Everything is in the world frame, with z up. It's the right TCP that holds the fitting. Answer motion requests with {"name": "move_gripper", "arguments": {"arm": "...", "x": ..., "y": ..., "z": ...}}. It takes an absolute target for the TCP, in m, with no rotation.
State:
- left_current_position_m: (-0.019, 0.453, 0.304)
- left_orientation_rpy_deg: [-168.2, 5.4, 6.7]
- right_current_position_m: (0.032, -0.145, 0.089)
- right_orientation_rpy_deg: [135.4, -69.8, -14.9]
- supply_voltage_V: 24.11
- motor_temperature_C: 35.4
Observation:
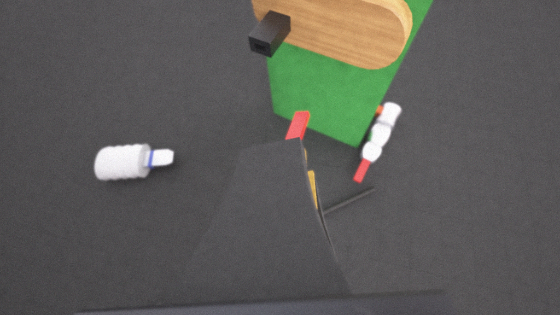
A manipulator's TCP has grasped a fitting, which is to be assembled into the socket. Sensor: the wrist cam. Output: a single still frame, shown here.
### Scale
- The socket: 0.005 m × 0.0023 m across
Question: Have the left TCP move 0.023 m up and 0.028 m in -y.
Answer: {"name": "move_gripper", "arguments": {"arm": "left", "x": -0.019, "y": 0.425, "z": 0.327}}
